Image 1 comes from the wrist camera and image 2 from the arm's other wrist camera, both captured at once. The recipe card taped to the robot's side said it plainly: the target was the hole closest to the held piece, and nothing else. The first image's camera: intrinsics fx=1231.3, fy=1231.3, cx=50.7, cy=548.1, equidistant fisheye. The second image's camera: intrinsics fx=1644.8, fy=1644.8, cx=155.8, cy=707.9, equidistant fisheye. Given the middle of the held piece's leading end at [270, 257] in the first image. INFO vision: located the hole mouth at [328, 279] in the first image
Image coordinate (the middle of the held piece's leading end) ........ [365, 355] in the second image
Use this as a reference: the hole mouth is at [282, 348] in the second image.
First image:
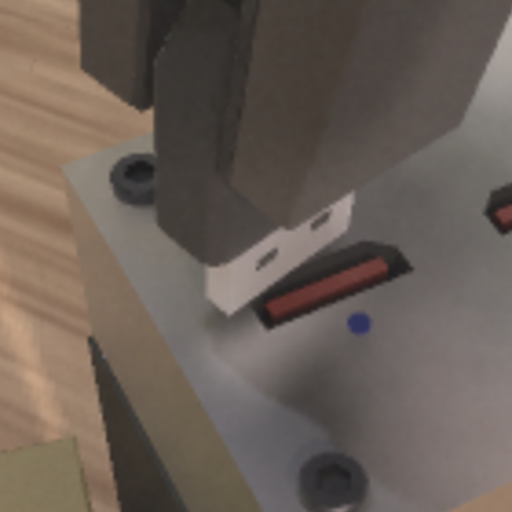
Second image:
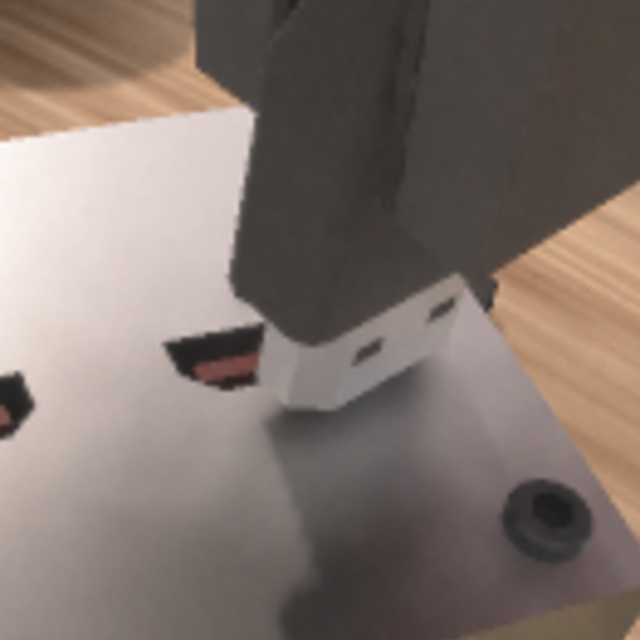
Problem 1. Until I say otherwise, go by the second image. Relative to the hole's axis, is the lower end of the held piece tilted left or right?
right

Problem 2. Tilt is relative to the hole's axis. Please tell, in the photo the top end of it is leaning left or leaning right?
left

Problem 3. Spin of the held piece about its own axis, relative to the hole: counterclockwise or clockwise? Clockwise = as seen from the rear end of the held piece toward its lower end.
counterclockwise

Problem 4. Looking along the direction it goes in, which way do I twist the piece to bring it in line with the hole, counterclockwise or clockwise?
Twist it 17° clockwise.

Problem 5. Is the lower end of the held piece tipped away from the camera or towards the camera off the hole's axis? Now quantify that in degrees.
2° away

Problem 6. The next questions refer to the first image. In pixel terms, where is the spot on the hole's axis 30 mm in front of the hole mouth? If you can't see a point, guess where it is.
[348, 2]

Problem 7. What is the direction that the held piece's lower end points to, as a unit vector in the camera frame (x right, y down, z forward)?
[0.08, 0.44, 0.89]

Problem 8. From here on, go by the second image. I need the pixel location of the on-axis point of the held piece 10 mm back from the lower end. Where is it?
[398, 236]

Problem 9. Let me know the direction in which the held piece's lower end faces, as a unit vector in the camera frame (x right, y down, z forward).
[-0.09, 0.51, 0.86]

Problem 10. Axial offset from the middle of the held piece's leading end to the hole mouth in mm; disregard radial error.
1.7 mm

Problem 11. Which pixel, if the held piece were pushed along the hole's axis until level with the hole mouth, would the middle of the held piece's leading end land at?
[359, 373]

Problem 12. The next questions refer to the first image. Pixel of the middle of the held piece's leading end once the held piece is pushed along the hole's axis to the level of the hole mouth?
[270, 269]
